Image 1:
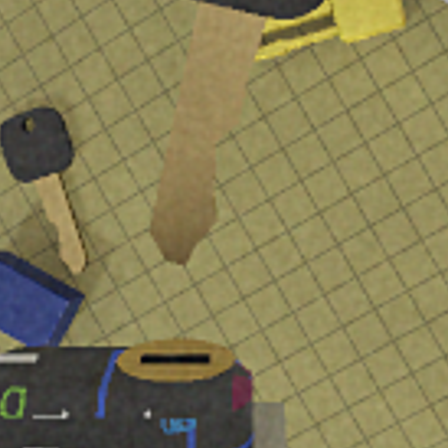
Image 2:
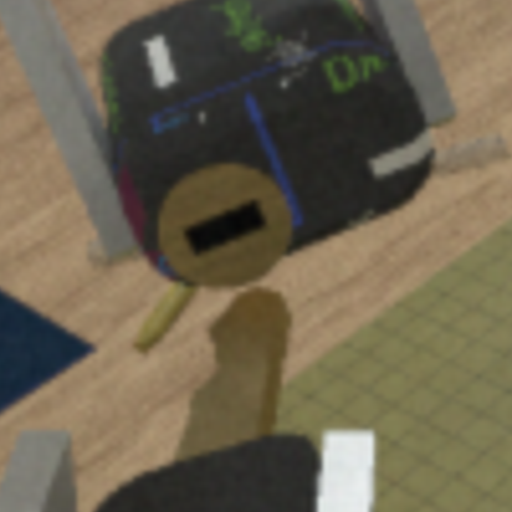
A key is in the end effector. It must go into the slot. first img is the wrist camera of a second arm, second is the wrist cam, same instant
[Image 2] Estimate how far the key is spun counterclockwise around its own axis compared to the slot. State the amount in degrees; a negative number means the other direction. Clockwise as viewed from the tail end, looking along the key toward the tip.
0.2

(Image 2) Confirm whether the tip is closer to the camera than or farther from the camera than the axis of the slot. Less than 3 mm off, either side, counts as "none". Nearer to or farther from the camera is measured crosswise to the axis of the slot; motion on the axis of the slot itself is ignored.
Farther

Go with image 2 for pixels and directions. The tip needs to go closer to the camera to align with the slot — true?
Yes

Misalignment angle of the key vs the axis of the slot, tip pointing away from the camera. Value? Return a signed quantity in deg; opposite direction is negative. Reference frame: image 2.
-1.5
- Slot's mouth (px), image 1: (175, 359)
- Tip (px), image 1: (176, 260)
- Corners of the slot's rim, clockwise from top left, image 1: (142, 354), (211, 354), (210, 364), (139, 364)
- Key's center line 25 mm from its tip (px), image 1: (225, 47)
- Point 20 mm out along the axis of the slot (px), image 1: (172, 189)
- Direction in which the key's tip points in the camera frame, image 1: [-0.23, 0.93, 0.28]
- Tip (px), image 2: (252, 302)
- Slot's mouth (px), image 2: (225, 227)
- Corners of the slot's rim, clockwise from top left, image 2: (181, 229), (256, 198), (268, 226), (194, 256)
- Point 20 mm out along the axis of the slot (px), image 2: (249, 305)
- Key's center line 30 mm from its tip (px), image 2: (217, 475)
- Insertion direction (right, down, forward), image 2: [-0.20, -0.37, 0.91]
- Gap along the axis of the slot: 10.7 mm
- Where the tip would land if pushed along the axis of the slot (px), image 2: (239, 261)
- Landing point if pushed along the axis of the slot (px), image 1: (178, 347)
